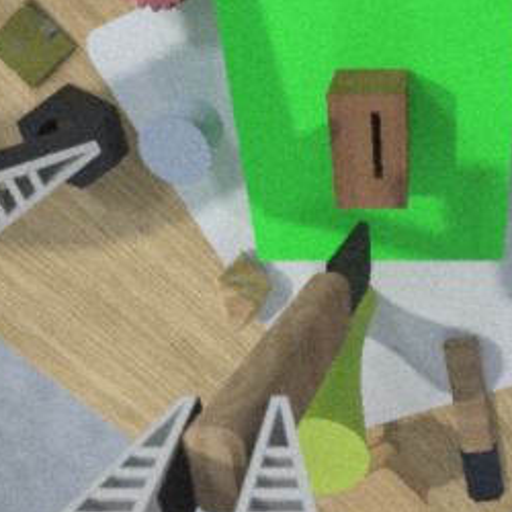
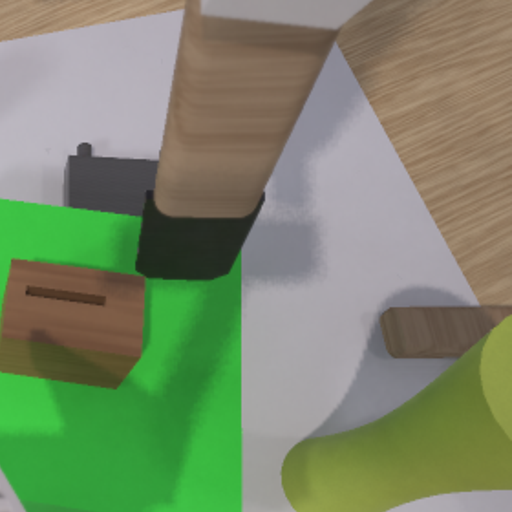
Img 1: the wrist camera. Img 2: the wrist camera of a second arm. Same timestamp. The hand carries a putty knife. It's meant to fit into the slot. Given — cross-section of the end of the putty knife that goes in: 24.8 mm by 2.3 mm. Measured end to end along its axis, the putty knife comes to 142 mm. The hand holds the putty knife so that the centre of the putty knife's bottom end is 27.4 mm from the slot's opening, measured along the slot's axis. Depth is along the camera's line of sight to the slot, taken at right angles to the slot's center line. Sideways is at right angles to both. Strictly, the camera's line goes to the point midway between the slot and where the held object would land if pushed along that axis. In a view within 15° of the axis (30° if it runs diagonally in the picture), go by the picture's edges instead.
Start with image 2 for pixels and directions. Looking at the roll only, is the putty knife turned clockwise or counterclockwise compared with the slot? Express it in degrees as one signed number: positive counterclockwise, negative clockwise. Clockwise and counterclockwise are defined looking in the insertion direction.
1.4
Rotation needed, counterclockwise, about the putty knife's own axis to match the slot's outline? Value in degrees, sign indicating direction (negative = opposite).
-1.4
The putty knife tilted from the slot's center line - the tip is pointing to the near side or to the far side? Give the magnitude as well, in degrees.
11.0° to the far side
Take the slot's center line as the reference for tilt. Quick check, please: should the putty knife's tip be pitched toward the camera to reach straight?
Yes
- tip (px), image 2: [178, 278]
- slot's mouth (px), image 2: [65, 295]
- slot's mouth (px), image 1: [377, 146]
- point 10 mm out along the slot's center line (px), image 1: [375, 156]
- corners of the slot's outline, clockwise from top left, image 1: [370, 111], [380, 111], [383, 179], [373, 179]
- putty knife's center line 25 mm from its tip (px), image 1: [353, 270]
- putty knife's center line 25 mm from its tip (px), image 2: [188, 245]
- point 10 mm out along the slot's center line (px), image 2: [71, 282]
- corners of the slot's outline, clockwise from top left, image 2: [26, 285], [106, 296], [105, 306], [25, 295]
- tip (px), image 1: [369, 247]
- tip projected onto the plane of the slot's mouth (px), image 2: [152, 314]
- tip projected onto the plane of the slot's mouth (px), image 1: [373, 214]
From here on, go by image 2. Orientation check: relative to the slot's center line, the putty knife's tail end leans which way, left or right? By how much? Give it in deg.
7.3° left
